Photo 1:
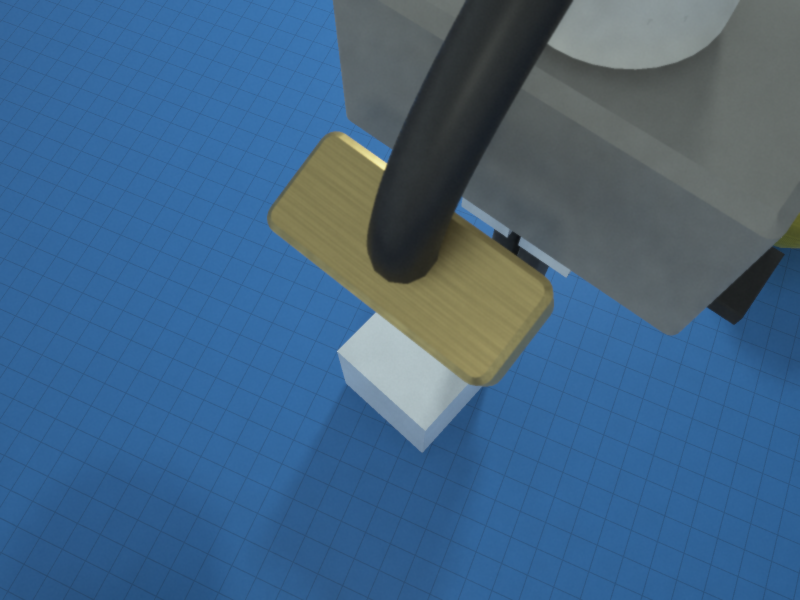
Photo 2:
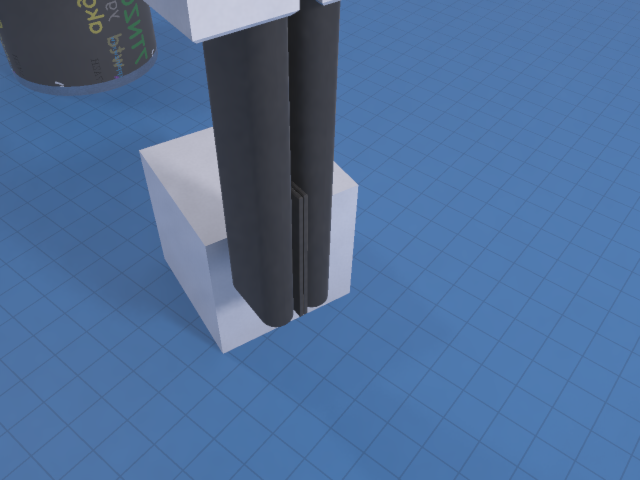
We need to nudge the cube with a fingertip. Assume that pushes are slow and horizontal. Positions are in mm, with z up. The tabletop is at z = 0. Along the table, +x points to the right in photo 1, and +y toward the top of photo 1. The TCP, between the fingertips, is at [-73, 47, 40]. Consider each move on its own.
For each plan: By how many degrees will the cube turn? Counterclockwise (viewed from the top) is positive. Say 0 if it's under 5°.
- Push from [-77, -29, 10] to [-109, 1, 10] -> -16
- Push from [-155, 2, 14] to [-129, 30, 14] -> -27
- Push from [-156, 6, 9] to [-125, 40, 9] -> -42
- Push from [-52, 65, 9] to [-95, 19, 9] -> -27
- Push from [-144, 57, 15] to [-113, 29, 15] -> 0
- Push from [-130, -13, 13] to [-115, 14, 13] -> 0
